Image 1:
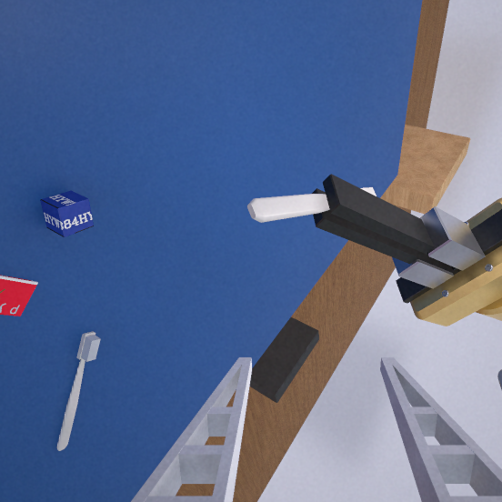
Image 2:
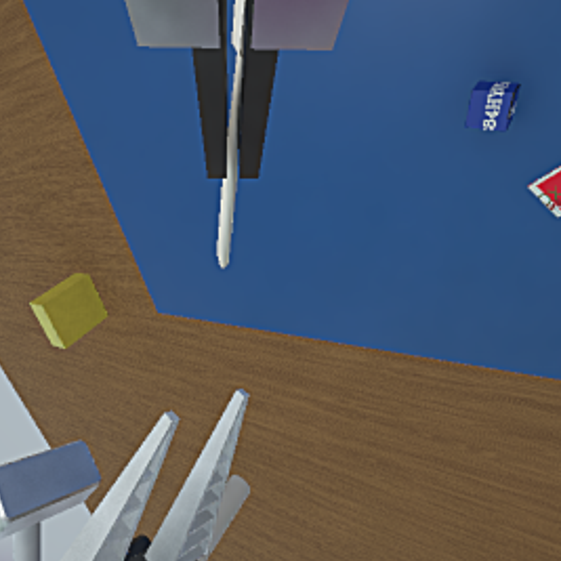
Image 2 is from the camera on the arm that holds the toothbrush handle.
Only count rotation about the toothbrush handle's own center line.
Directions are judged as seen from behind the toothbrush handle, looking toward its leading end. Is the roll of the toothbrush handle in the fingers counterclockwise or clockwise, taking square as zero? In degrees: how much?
13° counterclockwise

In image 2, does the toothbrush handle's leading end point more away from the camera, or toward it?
Away

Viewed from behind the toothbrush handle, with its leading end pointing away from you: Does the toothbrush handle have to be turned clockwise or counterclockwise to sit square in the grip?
Clockwise
